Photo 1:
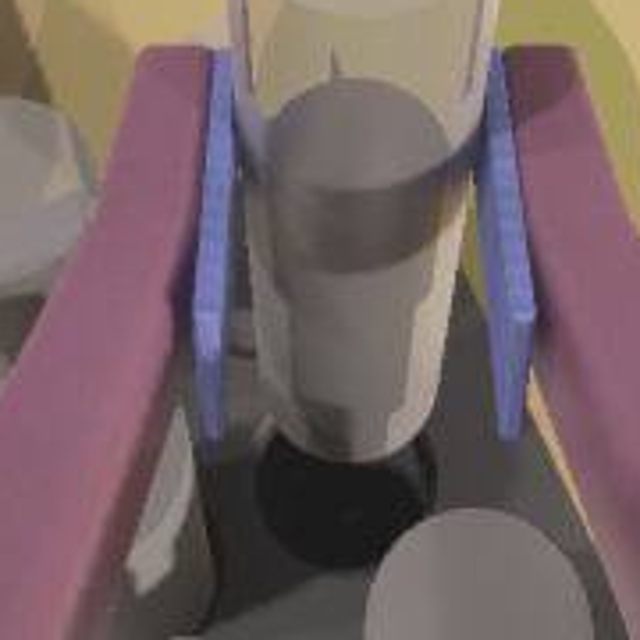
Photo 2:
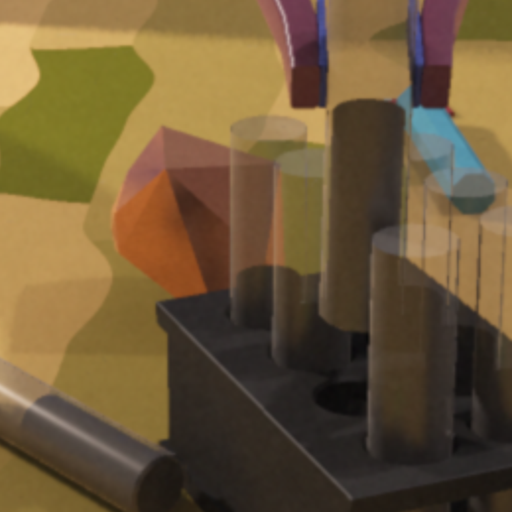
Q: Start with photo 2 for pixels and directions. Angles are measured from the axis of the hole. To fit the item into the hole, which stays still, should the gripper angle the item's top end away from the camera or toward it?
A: Angle the top end 2 degrees away from the camera.

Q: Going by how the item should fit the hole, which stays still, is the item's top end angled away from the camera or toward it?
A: The top end is angled 2 degrees toward the camera.

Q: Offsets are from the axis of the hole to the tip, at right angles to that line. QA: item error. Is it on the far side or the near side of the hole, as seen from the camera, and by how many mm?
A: Near side, 5.4 mm

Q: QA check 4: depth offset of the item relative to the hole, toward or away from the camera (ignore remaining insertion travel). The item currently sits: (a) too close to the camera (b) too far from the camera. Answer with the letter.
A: a

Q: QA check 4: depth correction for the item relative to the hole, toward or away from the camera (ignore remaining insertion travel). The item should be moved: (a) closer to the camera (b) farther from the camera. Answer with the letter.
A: b
